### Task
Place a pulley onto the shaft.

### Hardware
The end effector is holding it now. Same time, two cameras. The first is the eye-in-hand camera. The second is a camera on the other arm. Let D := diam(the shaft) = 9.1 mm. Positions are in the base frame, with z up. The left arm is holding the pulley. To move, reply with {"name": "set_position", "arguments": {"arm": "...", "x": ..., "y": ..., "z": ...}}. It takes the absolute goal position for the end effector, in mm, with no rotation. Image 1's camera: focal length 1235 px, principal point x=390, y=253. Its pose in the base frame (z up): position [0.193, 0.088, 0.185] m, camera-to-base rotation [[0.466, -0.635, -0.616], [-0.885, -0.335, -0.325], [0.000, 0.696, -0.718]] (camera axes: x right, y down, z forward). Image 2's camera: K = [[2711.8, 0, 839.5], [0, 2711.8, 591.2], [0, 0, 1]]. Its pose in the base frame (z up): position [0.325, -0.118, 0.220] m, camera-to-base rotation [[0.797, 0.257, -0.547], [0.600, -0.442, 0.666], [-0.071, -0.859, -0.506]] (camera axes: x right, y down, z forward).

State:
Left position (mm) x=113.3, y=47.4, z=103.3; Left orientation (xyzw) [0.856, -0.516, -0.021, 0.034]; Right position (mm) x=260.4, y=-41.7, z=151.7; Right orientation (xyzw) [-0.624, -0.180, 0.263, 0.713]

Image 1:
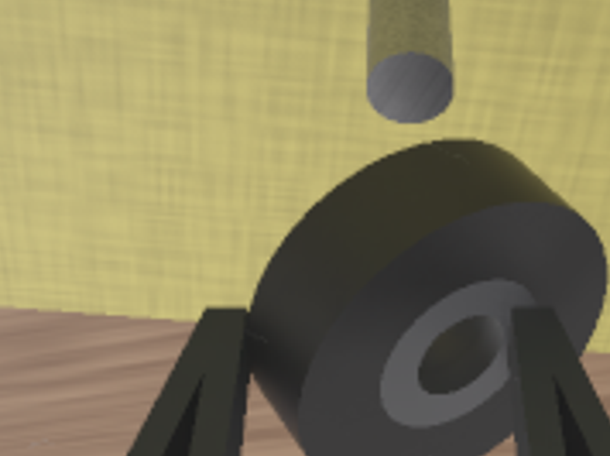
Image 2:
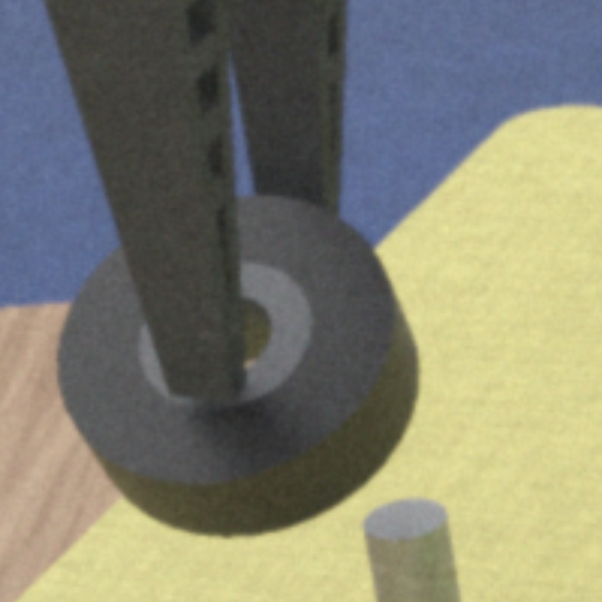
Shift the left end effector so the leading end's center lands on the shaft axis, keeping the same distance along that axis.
{"name": "set_position", "arguments": {"arm": "left", "x": 126.6, "y": 53.0, "z": 103.3}}
